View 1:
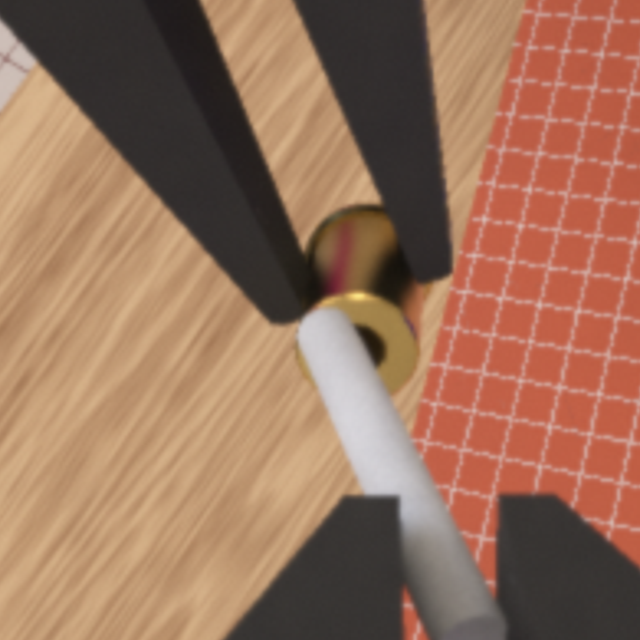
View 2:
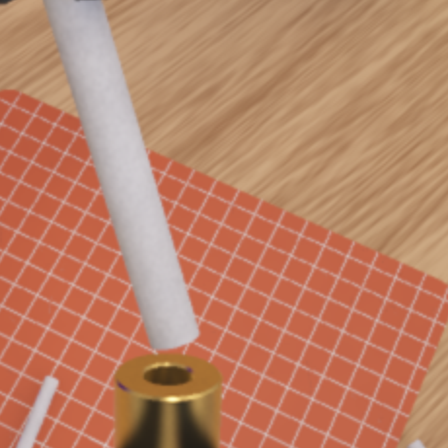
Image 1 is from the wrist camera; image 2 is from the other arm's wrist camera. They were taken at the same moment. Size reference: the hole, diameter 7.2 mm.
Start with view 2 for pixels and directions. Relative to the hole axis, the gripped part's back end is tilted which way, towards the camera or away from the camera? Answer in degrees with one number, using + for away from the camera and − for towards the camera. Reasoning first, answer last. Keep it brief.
If it were straight, the gripped part would be seen about 67° from end-on
It's seen about 73° from end-on
Its back end leans 73 - 67 = 6° away from the camera, so its tip points towards the camera
=> 6
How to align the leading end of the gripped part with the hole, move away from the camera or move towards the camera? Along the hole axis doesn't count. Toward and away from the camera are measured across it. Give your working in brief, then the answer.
View 2: tip at (175, 339), hole at (168, 373)
View 1: tip at (325, 333), hole at (356, 351)
Let g be the gap along the axis, d the offset away from view 2's camera, and s the offset to the right in view 2
s ≈ 0.9 mm
In view 2 it looks 4.6 mm out along the axis: 0.91 g + 0.42 d = 4.6
In view 1 it looks -1.6 mm out along the axis: 0.49 g + 0.79 d + 0.36 s = -1.6
Solving: g = 8.7 mm, d = -7.8 mm
=> away
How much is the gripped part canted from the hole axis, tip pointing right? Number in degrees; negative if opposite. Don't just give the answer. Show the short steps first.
Tip at (175, 339)
30 mm back along its center line: (107, 118)
If it were straight, that would be at (179, 109)
The difference has a component of 72.5 px left
At about 8.18 px/mm, that's 72.5 / 8.18 = 8.9 mm
Its back end leans asin(8.9 / 30) = 17° that way, so its tip points right
=> 17
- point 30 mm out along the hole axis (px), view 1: (336, 486)
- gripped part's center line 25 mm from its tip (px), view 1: (377, 442)
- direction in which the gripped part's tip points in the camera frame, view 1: [-0.25, -0.44, 0.86]
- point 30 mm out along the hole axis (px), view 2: (171, 168)
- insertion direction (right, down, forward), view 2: [0.00, 0.92, 0.38]
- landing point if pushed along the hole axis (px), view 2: (173, 397)
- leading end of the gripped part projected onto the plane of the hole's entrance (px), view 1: (331, 300)
